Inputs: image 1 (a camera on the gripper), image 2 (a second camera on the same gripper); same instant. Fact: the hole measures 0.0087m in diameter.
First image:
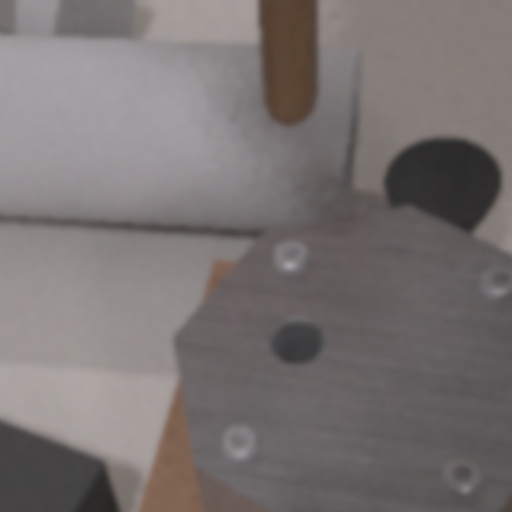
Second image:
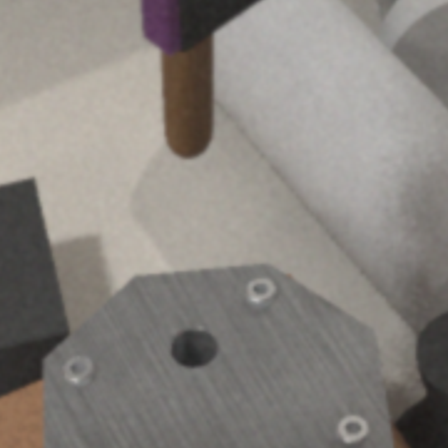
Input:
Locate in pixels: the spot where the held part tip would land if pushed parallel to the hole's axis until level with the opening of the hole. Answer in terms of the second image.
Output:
(194, 347)
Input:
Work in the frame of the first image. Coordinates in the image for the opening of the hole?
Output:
(297, 340)
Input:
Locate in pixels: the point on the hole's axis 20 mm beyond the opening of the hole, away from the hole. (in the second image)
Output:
(192, 263)
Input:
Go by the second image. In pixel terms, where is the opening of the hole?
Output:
(194, 347)
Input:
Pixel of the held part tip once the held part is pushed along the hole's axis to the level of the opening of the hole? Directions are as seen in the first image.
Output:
(298, 341)
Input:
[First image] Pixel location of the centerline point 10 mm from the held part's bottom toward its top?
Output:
(288, 43)
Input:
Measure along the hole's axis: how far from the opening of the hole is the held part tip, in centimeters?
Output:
4.11 cm
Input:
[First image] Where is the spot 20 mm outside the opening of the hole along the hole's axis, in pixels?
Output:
(294, 246)
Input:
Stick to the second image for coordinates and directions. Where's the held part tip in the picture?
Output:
(189, 152)
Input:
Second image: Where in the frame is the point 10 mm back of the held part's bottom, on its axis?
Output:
(187, 86)
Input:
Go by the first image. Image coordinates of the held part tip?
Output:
(290, 118)
